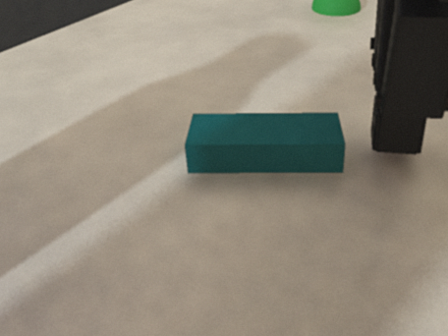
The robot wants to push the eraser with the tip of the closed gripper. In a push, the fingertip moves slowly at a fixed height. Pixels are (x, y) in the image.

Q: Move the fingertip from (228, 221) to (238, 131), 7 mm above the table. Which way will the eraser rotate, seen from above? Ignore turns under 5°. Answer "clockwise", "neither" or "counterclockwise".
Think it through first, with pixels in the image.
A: In the image, it goes mostly up.
The center of mass is at (265, 141).
The push's line passes left of the center of mass.
Pushing up, left of the center of mass, turns it clockwise.
Answer: clockwise
